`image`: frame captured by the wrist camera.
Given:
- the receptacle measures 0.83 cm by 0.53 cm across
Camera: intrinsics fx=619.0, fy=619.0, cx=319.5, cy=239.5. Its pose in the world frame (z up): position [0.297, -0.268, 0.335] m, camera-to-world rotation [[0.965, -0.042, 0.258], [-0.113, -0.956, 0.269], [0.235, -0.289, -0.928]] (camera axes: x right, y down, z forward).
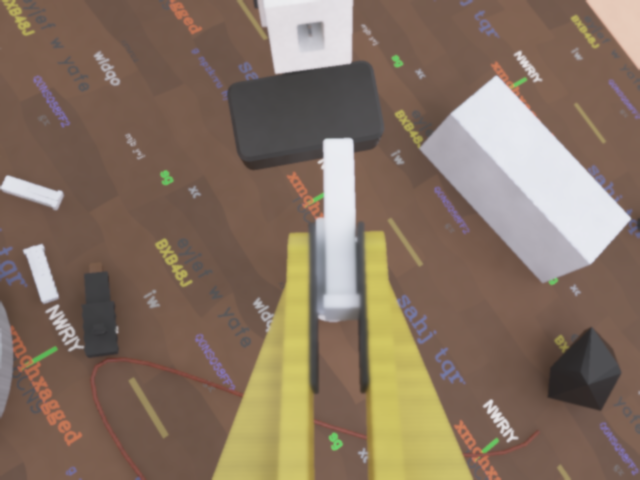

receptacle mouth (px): [311, 37]
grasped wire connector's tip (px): [338, 149]
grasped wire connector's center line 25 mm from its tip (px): [341, 285]
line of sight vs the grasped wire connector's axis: 62.2 degrees
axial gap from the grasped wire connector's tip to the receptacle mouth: 25.6 mm
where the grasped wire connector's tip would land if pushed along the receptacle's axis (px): [318, 34]
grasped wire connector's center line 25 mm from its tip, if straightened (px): [361, 281]

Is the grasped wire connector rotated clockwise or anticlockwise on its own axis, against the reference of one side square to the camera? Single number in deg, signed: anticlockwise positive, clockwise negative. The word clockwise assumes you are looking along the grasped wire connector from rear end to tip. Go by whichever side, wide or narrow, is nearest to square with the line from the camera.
-0.3

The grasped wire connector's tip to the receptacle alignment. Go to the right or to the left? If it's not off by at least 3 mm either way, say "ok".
ok

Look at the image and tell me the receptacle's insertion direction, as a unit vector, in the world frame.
[0.00, 0.99, -0.12]

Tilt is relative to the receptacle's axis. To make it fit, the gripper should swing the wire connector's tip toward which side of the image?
Left

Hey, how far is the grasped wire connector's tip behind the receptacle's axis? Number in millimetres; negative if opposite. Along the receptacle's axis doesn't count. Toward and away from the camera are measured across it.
-0.3

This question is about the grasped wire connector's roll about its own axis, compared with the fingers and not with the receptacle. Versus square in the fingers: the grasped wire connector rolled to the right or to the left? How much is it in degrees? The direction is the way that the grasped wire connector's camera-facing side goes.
0.0 degrees

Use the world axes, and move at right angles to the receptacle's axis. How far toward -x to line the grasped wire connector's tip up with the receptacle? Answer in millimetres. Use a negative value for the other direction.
+1.2

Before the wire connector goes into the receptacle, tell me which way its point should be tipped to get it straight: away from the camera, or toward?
Away

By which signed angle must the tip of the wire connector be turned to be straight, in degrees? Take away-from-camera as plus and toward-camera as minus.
+2.0°

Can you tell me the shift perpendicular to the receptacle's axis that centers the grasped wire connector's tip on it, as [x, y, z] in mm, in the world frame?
[-1.2, -0.1, -0.8]
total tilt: 8.0 degrees
